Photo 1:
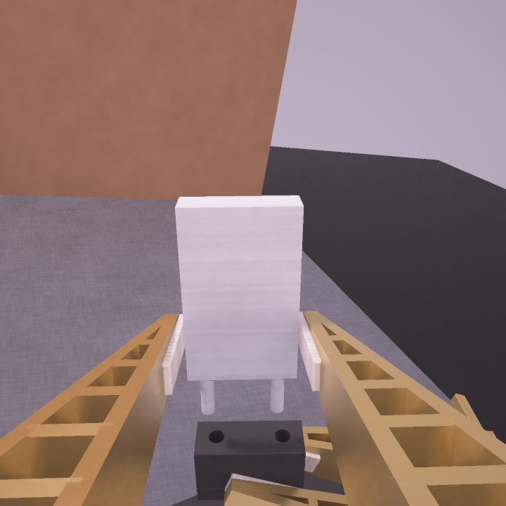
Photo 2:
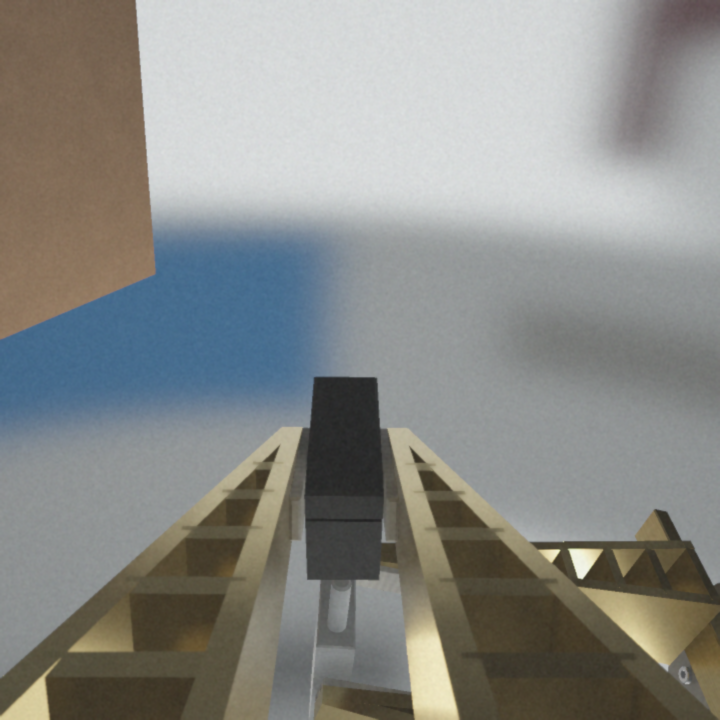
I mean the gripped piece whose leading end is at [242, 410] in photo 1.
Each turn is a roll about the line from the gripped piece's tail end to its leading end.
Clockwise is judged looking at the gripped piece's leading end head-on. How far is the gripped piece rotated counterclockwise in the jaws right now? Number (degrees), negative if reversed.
0
